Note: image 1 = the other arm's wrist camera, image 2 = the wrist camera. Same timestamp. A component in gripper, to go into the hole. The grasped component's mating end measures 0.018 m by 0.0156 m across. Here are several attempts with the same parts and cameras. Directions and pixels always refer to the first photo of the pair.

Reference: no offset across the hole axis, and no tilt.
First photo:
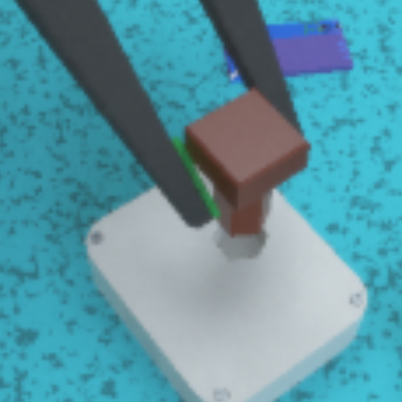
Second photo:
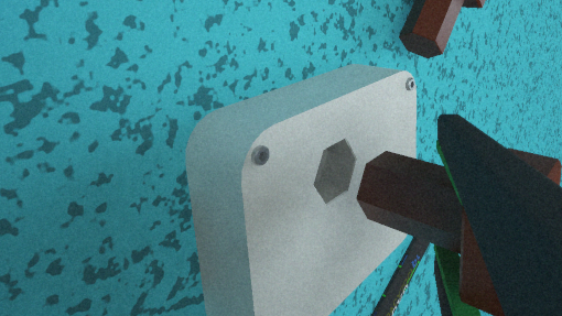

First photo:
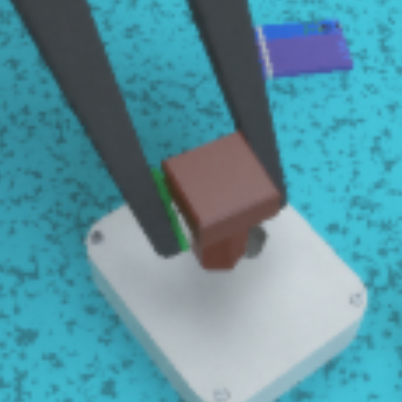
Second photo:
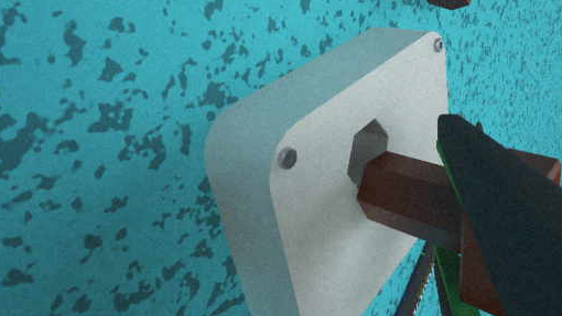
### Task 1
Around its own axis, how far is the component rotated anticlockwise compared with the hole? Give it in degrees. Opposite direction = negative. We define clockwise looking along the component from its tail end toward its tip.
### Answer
-10
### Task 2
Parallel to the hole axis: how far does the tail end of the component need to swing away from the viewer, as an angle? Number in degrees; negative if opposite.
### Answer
0
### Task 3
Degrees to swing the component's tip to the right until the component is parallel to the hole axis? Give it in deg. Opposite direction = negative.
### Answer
0
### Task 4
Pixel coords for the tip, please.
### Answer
(218, 249)
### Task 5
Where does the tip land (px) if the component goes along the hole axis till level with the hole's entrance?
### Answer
(218, 250)
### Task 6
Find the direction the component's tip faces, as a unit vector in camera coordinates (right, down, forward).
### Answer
[-0.05, 0.57, 0.82]
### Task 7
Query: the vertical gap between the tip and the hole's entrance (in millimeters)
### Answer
1

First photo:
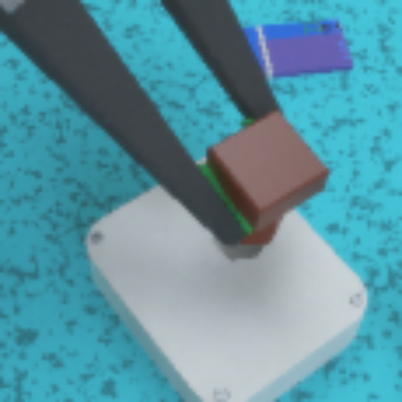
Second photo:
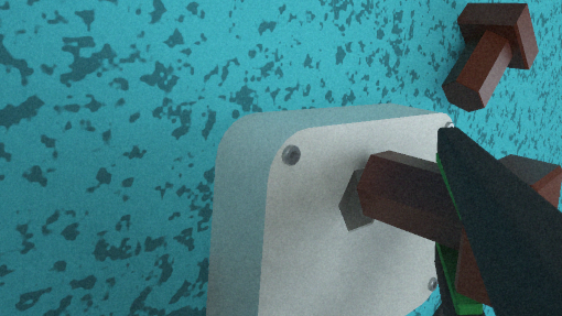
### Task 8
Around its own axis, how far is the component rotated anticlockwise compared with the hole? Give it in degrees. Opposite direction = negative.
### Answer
-2
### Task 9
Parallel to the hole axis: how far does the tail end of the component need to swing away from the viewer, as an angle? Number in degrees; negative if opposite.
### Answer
5
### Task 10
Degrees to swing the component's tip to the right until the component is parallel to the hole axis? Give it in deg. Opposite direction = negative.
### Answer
3
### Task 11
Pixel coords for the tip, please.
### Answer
(254, 223)
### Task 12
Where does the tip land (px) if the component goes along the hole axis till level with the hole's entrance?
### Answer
(253, 228)
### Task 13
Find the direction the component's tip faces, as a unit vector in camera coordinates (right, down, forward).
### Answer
[-0.11, 0.49, 0.87]
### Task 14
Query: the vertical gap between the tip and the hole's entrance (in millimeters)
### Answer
3
